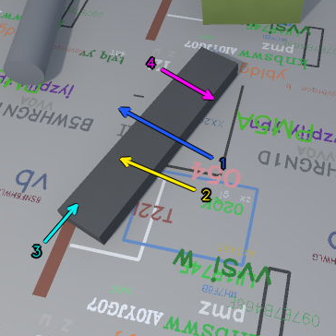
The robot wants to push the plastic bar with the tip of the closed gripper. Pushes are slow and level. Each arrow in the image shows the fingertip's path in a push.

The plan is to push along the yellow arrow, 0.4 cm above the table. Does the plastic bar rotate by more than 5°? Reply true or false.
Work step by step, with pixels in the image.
The push goes from [194, 189] to [121, 159].
In the image, it goes mostly left.
The center of mass is at [158, 134].
The push's line passes below the center of mass.
Pushing left, below the center of mass, turns it clockwise.
Answer: true
